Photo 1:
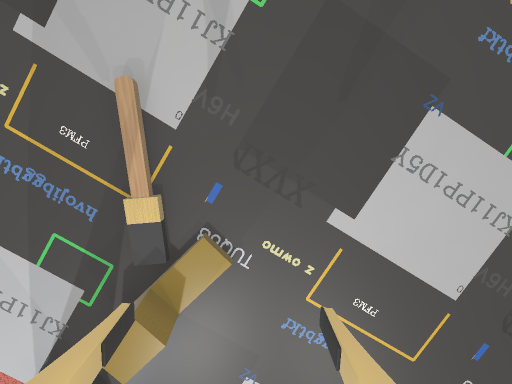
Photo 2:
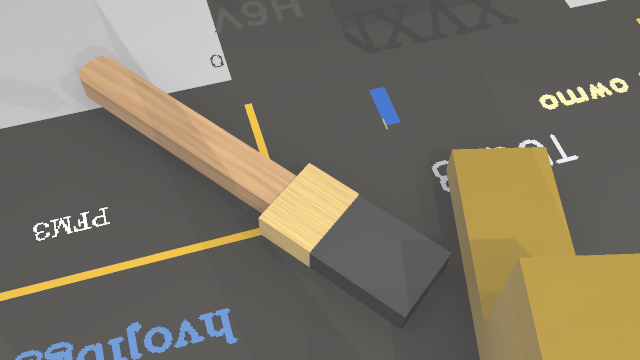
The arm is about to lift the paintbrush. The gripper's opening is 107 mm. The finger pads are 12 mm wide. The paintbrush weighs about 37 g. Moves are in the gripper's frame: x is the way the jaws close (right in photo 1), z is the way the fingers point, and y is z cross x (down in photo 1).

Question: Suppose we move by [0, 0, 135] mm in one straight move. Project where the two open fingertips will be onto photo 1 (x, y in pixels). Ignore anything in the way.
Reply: [185, 237] and [289, 240]

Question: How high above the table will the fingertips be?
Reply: 17 mm

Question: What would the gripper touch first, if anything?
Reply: Nothing
